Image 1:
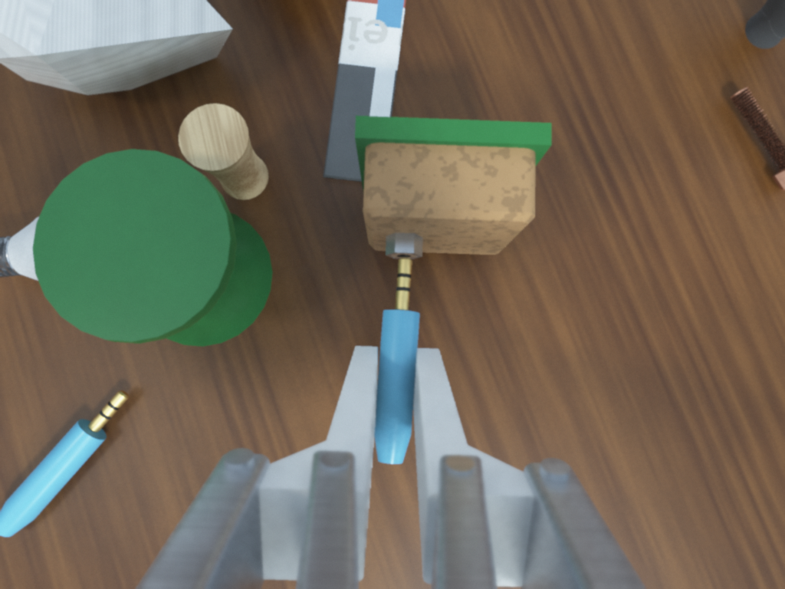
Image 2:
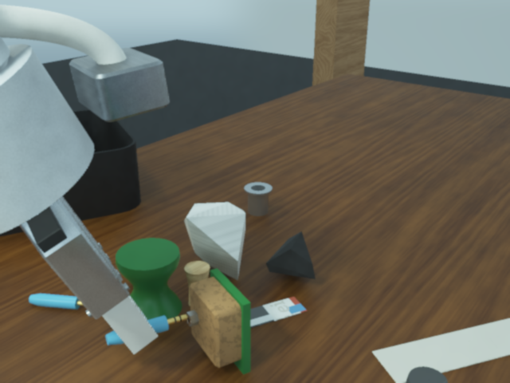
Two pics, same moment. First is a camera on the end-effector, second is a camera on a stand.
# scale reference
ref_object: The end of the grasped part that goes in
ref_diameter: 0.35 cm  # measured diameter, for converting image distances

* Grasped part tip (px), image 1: (405,258)
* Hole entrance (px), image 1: (403,255)
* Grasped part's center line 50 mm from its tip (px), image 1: (390,456)
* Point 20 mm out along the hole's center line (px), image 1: (401,331)
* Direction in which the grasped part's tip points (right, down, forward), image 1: [0.08, -0.99, 0.13]
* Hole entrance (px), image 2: (188,319)
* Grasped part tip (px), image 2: (186,316)
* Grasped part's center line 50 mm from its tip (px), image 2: (108,339)
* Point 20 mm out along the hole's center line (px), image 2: (159,329)
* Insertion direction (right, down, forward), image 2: [0.86, -0.20, 0.46]
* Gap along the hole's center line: 1 mm
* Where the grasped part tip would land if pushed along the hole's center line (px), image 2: (188,316)
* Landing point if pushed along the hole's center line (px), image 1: (405,253)

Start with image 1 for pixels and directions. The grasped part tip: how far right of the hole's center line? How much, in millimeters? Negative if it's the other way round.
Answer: 0

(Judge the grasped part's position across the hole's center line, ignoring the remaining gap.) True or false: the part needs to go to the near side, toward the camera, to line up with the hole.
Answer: False

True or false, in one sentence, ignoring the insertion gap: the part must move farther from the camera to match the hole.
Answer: True, it must move farther from the camera.

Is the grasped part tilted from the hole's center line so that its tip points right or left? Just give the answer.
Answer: Right

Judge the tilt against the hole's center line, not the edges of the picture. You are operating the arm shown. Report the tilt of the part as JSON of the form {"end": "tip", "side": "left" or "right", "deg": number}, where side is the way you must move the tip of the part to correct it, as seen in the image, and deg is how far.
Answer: {"end": "tip", "side": "left", "deg": 2}

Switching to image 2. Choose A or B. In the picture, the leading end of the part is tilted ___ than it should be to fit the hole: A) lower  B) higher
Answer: A
